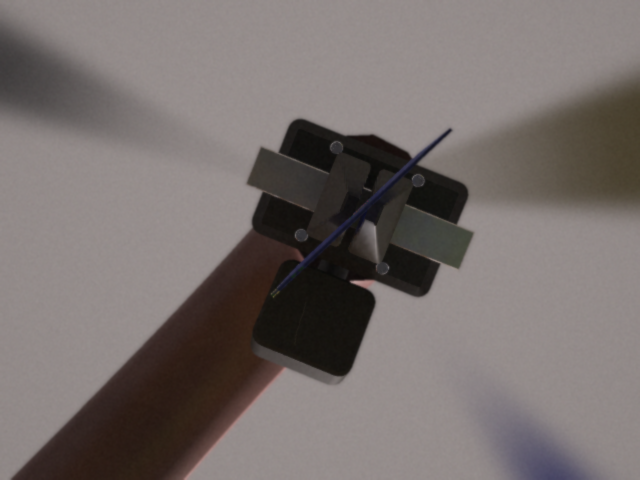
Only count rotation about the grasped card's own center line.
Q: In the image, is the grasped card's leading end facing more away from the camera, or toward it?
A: toward

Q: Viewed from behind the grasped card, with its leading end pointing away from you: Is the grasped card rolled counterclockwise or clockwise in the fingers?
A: counterclockwise

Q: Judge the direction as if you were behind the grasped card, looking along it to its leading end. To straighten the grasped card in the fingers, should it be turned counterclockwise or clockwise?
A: clockwise
